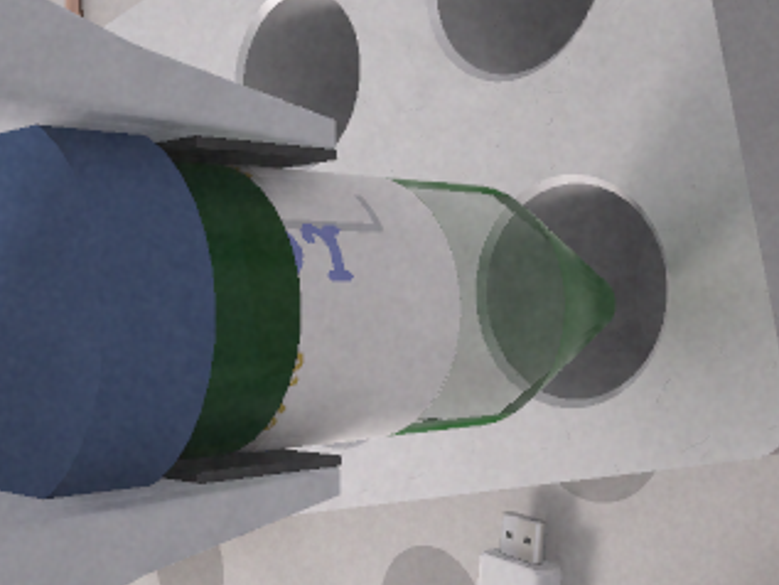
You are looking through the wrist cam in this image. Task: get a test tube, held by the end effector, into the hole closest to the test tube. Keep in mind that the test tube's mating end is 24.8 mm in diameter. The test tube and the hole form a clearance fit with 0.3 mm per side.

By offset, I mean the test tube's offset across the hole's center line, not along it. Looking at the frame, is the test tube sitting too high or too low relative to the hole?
Too low
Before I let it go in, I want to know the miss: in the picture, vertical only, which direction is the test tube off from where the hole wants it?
Down
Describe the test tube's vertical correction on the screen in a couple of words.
Move it up
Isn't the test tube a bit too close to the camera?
Yes
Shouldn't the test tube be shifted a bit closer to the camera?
No
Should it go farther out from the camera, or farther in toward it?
Farther out from the camera, 3.8 mm.
